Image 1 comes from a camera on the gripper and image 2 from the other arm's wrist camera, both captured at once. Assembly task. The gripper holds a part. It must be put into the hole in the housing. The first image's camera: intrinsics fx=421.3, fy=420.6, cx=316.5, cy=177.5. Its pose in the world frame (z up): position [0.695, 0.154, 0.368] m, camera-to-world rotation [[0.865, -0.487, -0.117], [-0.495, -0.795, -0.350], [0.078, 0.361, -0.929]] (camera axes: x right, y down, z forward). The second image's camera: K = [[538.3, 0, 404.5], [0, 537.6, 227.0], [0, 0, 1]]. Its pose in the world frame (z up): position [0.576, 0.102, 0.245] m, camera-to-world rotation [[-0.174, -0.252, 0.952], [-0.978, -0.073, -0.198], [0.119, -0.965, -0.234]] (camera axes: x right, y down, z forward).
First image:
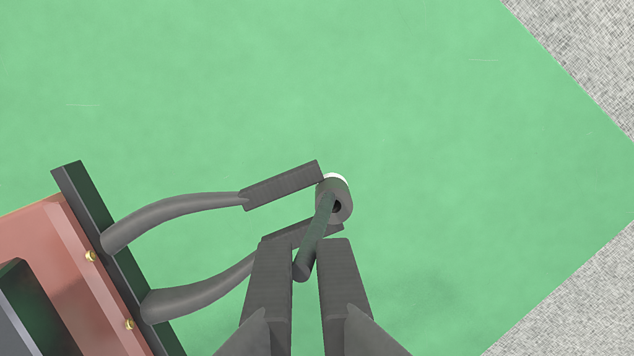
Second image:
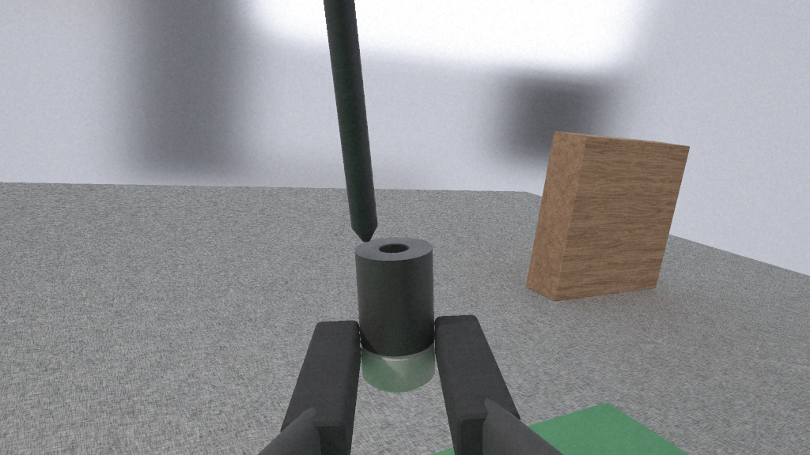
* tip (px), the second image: (366, 240)
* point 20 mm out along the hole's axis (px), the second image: (389, 146)
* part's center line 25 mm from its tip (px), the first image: (322, 215)
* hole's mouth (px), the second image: (393, 248)
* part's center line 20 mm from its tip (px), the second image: (354, 140)
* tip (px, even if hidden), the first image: (330, 195)
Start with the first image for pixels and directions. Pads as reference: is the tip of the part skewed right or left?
right
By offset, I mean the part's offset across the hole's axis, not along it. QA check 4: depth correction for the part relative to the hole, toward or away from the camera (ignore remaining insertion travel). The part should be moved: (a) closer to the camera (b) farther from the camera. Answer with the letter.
b
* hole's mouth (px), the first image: (333, 206)
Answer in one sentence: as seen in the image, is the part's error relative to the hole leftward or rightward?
Its error is leftward.
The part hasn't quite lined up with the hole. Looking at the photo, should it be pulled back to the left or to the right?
It should be pulled back to the right.
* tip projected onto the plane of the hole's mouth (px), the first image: (330, 194)
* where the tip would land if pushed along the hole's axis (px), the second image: (366, 248)
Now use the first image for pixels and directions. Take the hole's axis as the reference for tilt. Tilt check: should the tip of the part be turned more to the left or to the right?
left
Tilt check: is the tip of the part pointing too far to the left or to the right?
right
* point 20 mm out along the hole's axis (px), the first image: (336, 223)
